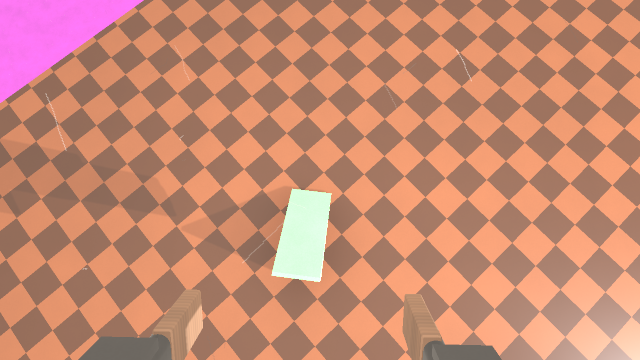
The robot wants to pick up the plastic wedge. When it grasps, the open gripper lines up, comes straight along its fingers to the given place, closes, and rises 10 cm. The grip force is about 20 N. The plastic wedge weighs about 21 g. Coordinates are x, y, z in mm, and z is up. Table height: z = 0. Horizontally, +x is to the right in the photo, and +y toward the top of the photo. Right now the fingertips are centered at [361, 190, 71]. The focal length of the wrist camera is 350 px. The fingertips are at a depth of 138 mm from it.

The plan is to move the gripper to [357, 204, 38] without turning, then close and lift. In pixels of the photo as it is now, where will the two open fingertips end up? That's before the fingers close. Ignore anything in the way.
[219, 271] and [379, 274]

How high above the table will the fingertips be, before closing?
38 mm

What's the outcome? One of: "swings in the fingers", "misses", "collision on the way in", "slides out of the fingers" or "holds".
misses
